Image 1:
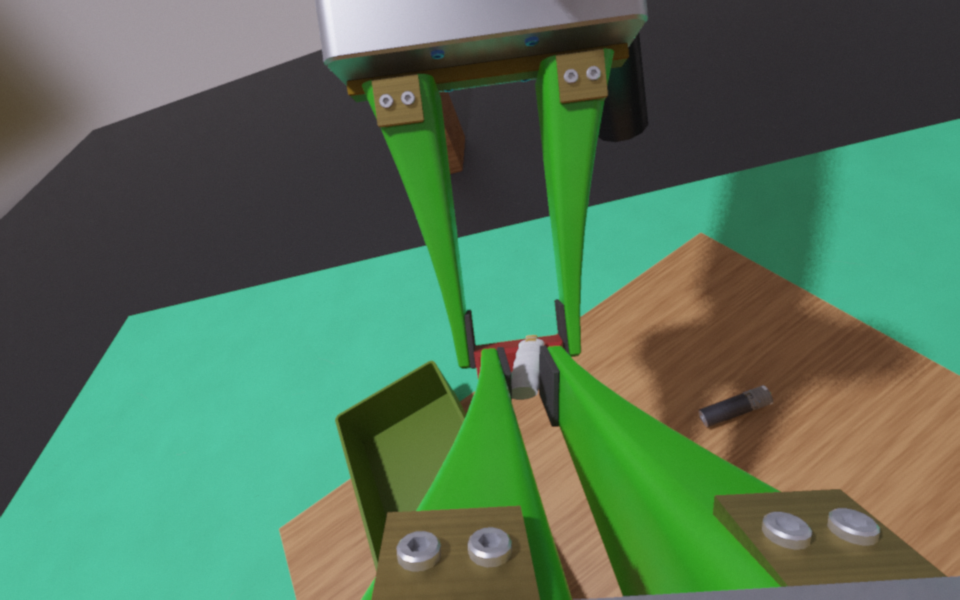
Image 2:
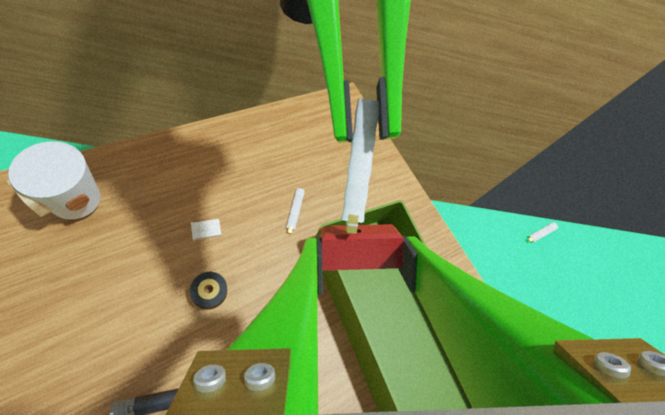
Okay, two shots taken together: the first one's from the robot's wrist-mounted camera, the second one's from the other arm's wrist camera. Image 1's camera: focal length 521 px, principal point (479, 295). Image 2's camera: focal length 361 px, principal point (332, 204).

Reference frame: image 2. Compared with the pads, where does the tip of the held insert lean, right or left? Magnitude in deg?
Left, 12°
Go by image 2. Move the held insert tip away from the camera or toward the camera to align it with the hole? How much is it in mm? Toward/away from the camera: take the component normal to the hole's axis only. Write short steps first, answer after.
Image 2: tip at (350, 231), hole at (355, 230)
Image 1: tip at (532, 340), hole at (527, 363)
Let g be the gap along the axis, d the offset away from image 2's camera, and s the offset to the right in image 2
s ≈ -2.0 mm
In image 2 it looks -0.5 mm out along the axis: 0.96 g + 0.3 d = -0.5
In image 1 it looks -8.1 mm out along the axis: 0.26 g + 0.94 d - 0.22 s = -8.1
Solving: g = 2.5 mm, d = -9.8 mm
Answer: Away, 9.8 mm
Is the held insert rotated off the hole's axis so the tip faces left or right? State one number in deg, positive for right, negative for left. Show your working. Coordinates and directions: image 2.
Tip at (350, 231)
50 mm back along its center line: (367, 112)
If it were straight, that would be at (351, 111)
The difference has a component of 15.7 px right
At about 2.5 px/mm, that's 15.7 / 2.5 = 6.3 mm
Its back end leans asin(6.3 / 50) = 7° that way, so its tip points left
Answer: -7
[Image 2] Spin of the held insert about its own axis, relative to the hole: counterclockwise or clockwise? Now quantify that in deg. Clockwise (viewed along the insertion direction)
0°
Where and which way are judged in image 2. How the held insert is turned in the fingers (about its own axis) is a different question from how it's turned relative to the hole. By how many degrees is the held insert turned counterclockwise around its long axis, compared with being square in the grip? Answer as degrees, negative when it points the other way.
+7
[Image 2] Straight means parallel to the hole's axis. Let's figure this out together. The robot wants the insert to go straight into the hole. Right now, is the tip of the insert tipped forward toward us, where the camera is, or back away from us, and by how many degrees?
Forward toward us, 4 degrees.
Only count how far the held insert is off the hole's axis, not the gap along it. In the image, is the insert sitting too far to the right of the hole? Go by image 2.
No
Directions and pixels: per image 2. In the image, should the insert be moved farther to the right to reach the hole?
Yes
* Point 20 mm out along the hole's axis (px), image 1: (530, 377)
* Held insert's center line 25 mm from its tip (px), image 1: (528, 360)
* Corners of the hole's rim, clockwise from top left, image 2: (348, 229), (360, 229), (361, 232), (350, 232)
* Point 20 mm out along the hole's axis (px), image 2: (355, 187)
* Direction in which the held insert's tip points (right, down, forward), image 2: [-0.13, 0.98, 0.16]
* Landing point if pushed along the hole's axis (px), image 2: (350, 237)
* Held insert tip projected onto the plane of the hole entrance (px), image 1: (531, 339)
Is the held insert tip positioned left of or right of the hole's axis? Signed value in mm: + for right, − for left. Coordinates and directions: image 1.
+1.8
